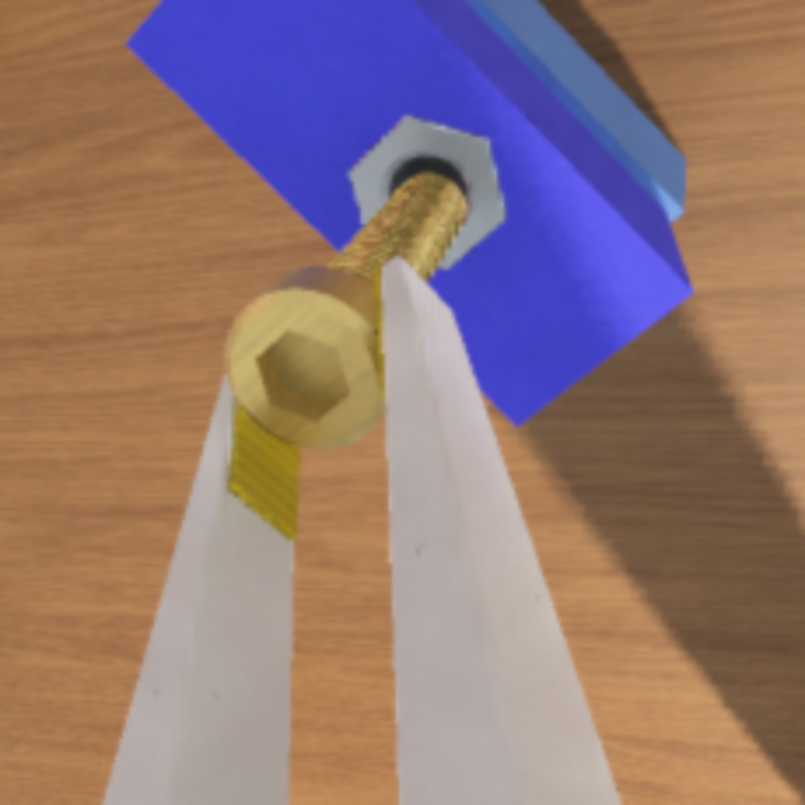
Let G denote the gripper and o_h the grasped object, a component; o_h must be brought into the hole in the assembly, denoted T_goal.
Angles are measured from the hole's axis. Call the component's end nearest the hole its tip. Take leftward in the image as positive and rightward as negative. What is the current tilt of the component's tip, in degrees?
-6°
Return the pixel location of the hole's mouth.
[426, 195]
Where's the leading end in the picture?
[431, 207]
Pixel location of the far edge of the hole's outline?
[414, 231]
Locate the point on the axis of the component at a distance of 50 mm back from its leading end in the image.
[340, 325]
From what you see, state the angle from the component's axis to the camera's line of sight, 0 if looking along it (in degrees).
20 degrees
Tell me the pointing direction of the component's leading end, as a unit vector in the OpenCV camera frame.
[0.28, -0.32, 0.91]
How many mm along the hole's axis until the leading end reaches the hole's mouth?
6.7 mm
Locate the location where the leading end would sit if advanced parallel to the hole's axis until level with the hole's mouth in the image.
[435, 195]
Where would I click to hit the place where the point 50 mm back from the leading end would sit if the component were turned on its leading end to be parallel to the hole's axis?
[385, 339]
